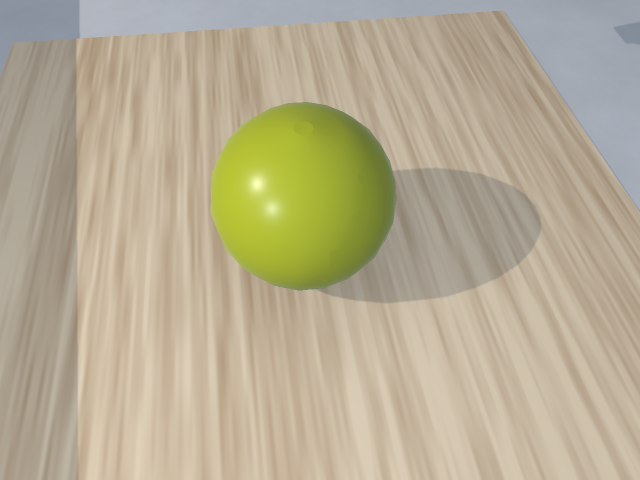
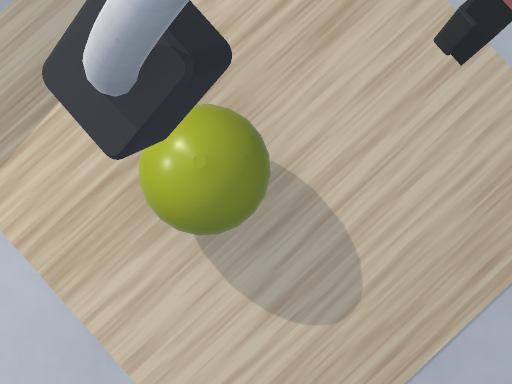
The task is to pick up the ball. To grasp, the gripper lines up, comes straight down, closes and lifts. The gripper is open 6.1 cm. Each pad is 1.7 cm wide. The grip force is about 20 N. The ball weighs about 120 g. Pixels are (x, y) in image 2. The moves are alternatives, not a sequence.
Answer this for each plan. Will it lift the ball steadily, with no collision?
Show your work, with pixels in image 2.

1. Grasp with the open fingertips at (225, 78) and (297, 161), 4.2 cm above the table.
Way in: clear.
The fingers overlap it by 0.9 cm from their tips.
They only catch its edge, so the first finger pushes it aside.
Answer: No

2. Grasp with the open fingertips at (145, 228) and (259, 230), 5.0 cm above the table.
Way in: clear.
The fingers overlap it by 1.2 cm from their tips.
They meet a corner or a slope.
That's too steep for friction to hold.
Answer: No
